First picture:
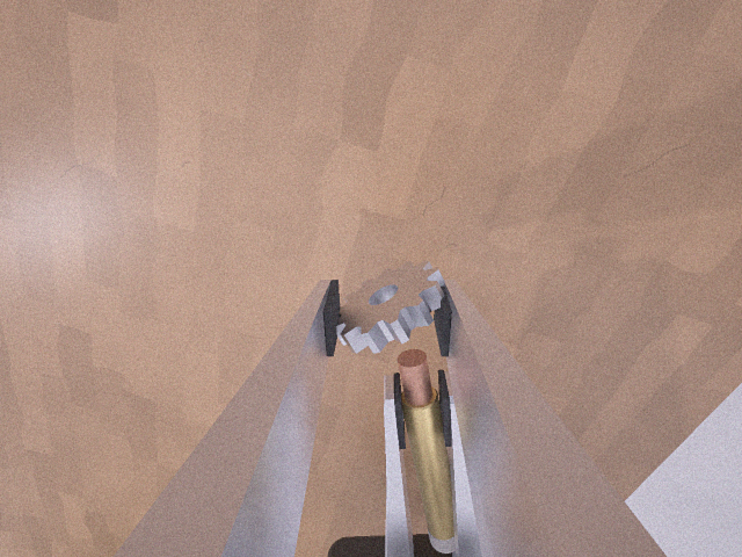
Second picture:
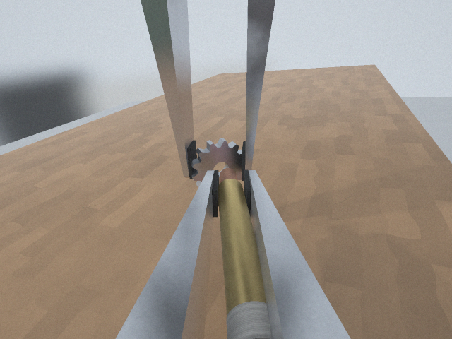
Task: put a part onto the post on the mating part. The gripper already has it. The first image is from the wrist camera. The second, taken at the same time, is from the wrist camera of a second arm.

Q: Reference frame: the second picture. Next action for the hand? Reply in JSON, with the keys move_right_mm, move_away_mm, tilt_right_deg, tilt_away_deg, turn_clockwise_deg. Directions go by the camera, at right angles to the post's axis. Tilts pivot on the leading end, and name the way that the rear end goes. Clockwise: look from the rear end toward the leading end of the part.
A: {"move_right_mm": 3.9, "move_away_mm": -3.3, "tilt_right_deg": 17, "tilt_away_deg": 2, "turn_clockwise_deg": 0}
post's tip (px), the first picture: (411, 357)
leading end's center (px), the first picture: (393, 312)
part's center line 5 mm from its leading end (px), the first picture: (386, 301)
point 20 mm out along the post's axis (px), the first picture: (402, 309)
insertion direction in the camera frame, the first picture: [0.19, 0.89, 0.42]
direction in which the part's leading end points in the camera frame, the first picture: [0.47, 0.80, 0.37]
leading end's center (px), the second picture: (221, 169)
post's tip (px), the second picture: (227, 175)
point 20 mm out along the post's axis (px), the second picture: (225, 162)
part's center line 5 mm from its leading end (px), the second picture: (218, 166)
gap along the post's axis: 17.1 mm
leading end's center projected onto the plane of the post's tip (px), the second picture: (222, 181)
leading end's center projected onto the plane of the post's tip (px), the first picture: (401, 353)
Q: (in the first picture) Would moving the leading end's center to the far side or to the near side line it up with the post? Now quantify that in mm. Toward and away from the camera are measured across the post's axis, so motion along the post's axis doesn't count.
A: 3.9 mm to the near side
